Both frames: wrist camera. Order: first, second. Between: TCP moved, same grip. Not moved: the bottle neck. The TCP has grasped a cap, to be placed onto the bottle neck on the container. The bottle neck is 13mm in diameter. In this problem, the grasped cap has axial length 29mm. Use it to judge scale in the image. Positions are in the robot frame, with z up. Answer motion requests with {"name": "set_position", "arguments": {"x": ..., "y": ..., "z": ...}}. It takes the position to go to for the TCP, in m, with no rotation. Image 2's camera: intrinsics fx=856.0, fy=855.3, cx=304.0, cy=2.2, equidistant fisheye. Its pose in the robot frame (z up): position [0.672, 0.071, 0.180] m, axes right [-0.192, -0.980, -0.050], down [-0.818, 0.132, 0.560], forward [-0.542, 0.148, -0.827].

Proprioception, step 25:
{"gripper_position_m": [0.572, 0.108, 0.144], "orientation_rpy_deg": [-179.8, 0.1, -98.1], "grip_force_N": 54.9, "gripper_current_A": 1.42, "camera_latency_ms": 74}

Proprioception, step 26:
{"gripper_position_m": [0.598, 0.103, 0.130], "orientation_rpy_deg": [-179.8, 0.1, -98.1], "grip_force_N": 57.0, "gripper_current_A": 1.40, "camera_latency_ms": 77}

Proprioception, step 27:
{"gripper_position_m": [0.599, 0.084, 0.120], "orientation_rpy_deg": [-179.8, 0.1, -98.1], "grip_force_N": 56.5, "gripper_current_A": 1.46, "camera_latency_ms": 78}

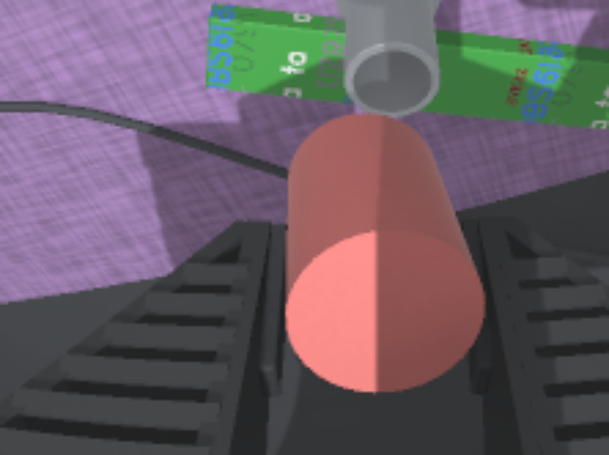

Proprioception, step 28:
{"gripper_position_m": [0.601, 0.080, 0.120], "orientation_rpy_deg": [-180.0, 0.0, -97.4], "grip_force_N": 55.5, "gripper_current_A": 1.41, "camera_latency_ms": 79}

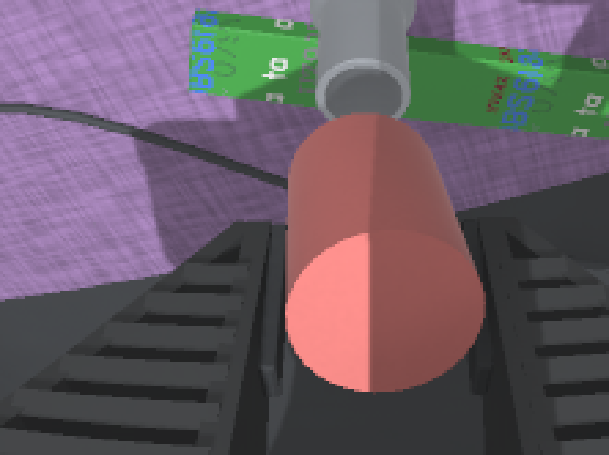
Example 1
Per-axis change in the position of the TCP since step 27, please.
[0.002, -0.004, 0.000]
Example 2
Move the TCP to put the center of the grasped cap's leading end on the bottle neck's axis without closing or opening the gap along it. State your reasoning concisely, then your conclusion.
Now at [0.601, 0.080, 0.120]
Move by [-0.001, 0.000, 0.000]
x: 0.601 - 0.001 = 0.600
y: 0.080 + 0.000 = 0.080
z: 0.120 + 0.000 = 0.120
Answer: {"name": "set_position", "arguments": {"x": 0.600, "y": 0.080, "z": 0.120}}
